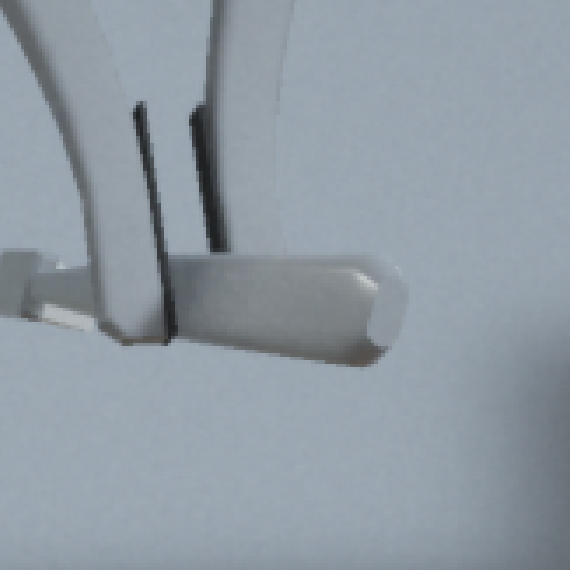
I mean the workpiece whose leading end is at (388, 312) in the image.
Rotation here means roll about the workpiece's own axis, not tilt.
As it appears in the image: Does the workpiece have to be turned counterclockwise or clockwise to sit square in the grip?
counterclockwise

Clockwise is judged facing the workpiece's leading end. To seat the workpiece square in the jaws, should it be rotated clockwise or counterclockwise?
counterclockwise

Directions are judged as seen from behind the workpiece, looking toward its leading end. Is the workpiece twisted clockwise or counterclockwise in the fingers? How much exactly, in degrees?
counterclockwise, 17°

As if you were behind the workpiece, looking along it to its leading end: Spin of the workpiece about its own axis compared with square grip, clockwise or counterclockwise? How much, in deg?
counterclockwise, 17°

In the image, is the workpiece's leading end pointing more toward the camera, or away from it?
toward
